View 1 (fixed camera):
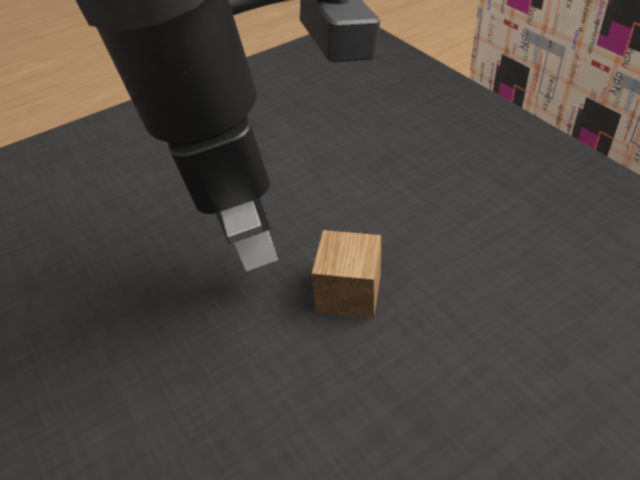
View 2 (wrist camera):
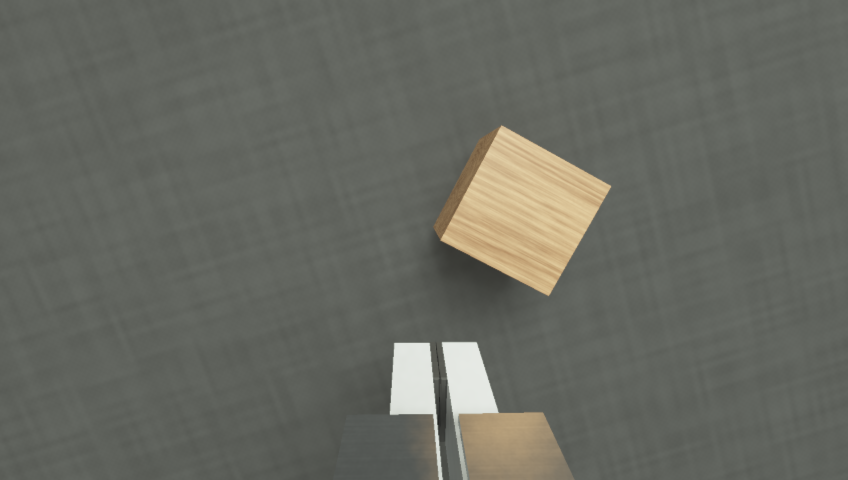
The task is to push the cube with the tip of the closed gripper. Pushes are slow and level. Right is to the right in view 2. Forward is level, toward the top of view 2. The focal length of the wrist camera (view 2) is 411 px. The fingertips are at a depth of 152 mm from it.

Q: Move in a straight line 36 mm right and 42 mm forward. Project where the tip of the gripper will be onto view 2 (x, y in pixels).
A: (536, 257)

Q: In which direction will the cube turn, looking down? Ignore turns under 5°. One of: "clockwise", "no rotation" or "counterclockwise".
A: counterclockwise

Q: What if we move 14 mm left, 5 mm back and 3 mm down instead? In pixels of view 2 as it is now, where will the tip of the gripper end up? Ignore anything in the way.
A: (397, 379)

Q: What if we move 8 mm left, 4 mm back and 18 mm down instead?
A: (413, 360)

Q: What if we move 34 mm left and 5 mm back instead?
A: (343, 386)

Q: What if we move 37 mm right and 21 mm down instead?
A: (519, 347)

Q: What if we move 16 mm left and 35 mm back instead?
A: (392, 458)

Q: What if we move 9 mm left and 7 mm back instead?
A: (410, 389)
